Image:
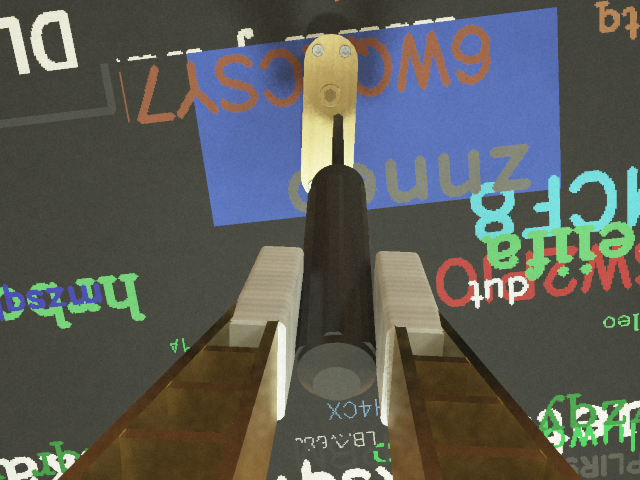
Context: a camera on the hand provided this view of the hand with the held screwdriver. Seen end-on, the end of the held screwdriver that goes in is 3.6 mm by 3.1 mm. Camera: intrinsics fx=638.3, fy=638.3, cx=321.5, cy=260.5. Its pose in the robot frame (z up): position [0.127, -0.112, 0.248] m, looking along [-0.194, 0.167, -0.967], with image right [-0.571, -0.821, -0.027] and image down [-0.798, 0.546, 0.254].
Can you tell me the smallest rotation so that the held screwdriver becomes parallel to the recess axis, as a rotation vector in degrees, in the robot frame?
[12, 17, 0]
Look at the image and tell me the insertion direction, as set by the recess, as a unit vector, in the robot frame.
[0.00, 0.00, -1.00]
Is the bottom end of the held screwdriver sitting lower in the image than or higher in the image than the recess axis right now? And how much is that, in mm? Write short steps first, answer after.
Tip at (338, 118), recess at (330, 95)
Gap along the axis ≈ 6.1 mm
Pushed straight in, it lands at (338, 117)
Its miss has a component of 21.9 px down in the image
Scale that way ≈ 3.01 px/mm
Offset = 21.9 / 3.01 = 7.3 mm
=> 7.3 mm lower
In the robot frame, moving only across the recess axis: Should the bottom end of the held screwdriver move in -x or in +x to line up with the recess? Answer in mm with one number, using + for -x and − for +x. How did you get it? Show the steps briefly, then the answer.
Move right ≈ -2.8 mm, along [-0.57, -0.82, 0.00]
Move down in the image ≈ -7.3 mm, along [-0.82, 0.57, 0.00]
x: -2.8 × -0.57 + -7.3 × -0.82 = 7.6 mm
=> -7.6
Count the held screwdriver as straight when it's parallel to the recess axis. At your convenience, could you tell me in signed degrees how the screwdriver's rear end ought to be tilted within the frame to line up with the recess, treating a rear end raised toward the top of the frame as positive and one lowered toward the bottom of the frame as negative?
+21°
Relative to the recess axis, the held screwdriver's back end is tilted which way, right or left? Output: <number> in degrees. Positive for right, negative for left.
0
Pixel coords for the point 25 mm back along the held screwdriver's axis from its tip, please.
(337, 151)
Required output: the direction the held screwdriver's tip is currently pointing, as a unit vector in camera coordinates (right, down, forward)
[0.02, -0.58, 0.81]
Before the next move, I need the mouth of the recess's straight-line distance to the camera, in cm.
22.4 cm
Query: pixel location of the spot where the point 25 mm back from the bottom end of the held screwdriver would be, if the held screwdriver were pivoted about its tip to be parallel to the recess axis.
(337, 121)
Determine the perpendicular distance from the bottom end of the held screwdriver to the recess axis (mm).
7.8
